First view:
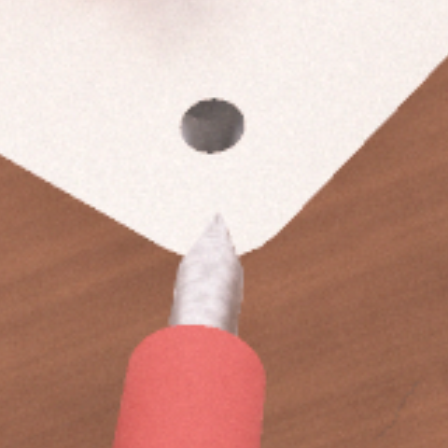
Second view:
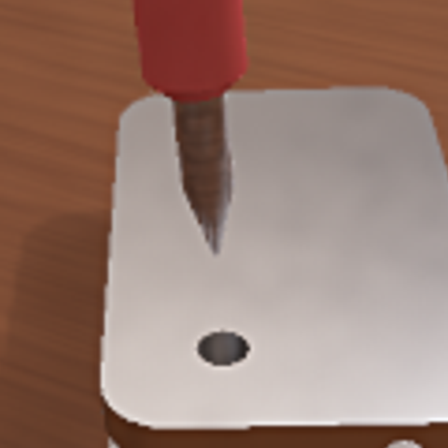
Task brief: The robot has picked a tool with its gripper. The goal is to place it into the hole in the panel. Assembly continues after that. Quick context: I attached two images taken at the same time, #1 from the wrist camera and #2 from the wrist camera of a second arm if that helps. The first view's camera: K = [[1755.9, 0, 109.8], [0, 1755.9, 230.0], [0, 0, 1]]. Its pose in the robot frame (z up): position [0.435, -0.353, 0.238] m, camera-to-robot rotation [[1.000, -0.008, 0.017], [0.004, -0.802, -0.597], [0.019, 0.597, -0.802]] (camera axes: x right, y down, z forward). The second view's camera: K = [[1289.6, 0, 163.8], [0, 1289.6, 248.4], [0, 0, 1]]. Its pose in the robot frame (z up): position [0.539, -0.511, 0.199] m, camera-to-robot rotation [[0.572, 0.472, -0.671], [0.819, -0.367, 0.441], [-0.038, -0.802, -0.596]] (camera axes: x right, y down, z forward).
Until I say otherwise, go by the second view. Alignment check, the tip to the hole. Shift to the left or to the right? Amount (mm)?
0.6 mm right

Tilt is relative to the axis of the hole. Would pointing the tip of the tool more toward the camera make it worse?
Yes

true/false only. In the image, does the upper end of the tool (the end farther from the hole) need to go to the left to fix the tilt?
false

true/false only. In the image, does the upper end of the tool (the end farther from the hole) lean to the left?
true
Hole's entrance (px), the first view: [212, 126]
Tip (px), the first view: [218, 217]
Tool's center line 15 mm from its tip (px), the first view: [203, 324]
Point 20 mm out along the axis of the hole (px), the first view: [228, 255]
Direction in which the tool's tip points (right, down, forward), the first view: [0.13, -0.59, 0.80]
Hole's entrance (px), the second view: [223, 348]
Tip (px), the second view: [216, 253]
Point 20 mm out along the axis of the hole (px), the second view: [221, 207]
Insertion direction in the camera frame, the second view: [0.04, 0.80, 0.60]
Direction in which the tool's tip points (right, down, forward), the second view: [0.12, 0.86, 0.49]
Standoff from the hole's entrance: 13.8 mm
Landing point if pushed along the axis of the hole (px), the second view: [218, 348]
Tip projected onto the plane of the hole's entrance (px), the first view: [208, 130]

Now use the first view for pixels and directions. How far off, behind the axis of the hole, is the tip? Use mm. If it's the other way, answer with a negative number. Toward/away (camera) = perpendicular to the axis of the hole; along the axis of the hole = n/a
+0.4
